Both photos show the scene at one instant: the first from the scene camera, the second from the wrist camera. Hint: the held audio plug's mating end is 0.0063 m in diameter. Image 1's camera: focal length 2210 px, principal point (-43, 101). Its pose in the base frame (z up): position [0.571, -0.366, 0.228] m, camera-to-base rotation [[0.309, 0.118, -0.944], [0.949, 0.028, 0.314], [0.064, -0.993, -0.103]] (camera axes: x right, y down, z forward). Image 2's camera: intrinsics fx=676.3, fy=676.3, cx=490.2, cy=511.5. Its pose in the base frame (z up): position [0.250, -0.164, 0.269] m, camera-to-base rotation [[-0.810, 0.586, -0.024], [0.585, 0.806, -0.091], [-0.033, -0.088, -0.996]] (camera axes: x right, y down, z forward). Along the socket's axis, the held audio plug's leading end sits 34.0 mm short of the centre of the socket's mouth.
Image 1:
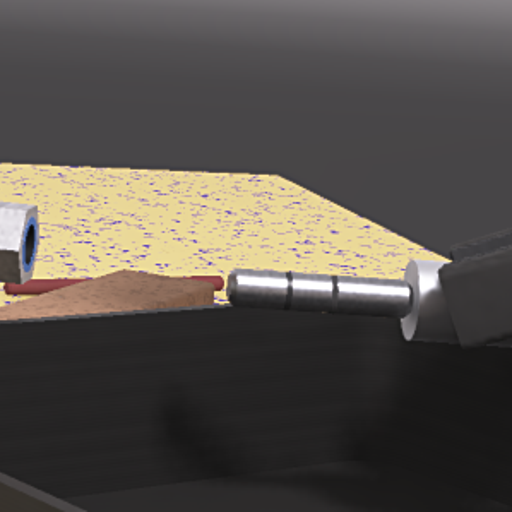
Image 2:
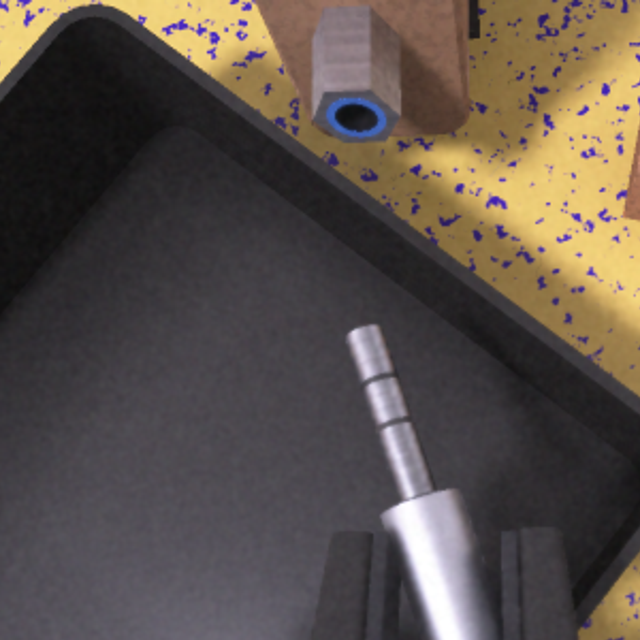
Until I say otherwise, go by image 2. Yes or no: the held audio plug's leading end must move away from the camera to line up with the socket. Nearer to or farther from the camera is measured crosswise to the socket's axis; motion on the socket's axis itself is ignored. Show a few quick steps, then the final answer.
Image 2: leading end at (362, 329), socket at (356, 118)
Image 1: leading end at (228, 286), socket at (29, 244)
Let g be the gap along the axis, d the offset away from image 2's camera, and s the offset to the right in image 2
s ≈ 0.7 mm
In image 2 it looks 29.7 mm out along the axis: 0.82 g + 0.57 d = 29.7
In image 1 it looks 3.3 mm across the axis (down is positive): 1.0 d + 0.05 s = 3.3
Solving: g = 33.9 mm, d = 3.3 mm
Answer: No
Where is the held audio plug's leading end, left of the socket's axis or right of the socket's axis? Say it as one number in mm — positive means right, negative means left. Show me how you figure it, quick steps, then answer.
Leading end at (362, 329), socket at (356, 118)
Gap along the axis ≈ 34.0 mm
Pushed straight in, it lands at (361, 131)
Its miss has a component of 4.3 px right
Scale that way ≈ 6.23 px/mm
Offset = 4.3 / 6.23 = 0.7 mm
Answer: +0.7
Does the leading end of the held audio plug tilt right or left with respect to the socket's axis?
Left
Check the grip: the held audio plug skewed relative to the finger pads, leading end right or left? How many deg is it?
18 degrees left
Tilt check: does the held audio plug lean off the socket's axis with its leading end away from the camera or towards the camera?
Away
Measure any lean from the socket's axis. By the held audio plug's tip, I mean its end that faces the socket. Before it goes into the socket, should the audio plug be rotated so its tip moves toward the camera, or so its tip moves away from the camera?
It should be rotated so its tip moves toward the camera.
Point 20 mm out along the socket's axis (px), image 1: (146, 257)
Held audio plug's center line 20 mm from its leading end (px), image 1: (349, 295)
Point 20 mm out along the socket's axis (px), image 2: (357, 236)
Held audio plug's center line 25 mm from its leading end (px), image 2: (410, 473)
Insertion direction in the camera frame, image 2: [-0.02, -1.00, 0.09]
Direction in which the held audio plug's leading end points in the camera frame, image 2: [-0.33, -0.94, 0.08]
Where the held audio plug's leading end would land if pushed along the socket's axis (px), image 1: (28, 263)
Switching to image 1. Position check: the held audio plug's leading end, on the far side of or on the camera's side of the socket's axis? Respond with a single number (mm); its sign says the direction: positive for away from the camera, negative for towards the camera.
+0.5
